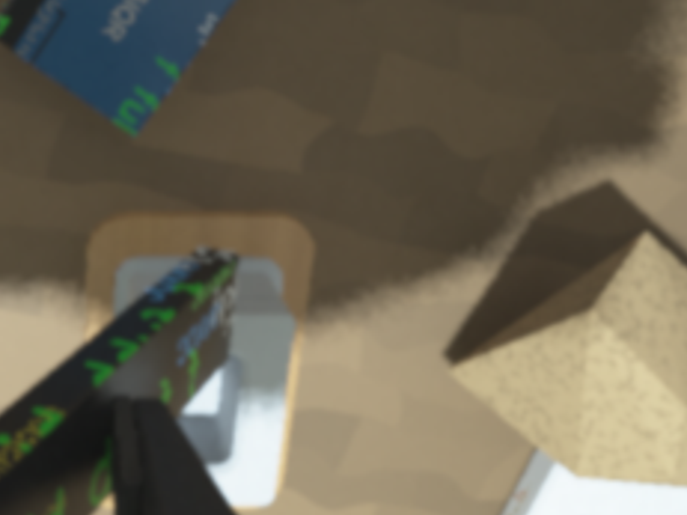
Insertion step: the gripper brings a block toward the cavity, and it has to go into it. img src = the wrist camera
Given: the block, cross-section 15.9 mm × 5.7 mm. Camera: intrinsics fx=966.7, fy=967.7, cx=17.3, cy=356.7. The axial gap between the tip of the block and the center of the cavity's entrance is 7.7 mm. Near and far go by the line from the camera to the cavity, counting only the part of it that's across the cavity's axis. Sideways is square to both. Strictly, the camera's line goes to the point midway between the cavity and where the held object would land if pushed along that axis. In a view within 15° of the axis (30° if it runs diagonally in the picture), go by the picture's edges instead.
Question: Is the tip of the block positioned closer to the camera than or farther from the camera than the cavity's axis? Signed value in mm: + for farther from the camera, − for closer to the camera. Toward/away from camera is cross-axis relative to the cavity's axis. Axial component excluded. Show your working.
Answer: Tip at (214, 304), cavity at (208, 414)
Gap along the axis ≈ 7.7 mm
Pushed straight in, it lands at (205, 282)
Its miss has a component of 125.5 px closer to the camera
Scale that way ≈ 6.05 px/mm
Offset = 125.5 / 6.05 = 20.7 mm
So: -20.7
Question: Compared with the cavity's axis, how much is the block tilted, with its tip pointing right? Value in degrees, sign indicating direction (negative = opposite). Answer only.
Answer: 28
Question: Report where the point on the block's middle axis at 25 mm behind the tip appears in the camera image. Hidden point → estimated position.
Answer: (136, 380)
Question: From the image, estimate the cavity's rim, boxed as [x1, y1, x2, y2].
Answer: [173, 356, 245, 469]
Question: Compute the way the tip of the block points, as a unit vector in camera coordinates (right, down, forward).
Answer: [0.51, -0.39, 0.76]
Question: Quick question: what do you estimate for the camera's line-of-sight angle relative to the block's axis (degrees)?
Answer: 30
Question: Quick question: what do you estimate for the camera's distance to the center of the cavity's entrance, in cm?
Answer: 15.0 cm
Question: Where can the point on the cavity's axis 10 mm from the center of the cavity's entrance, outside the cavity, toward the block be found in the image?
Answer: (219, 449)
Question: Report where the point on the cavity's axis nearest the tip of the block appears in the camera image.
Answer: (216, 441)
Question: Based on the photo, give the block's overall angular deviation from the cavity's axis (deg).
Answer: 30
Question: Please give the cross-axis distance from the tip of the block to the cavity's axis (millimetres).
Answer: 21.6
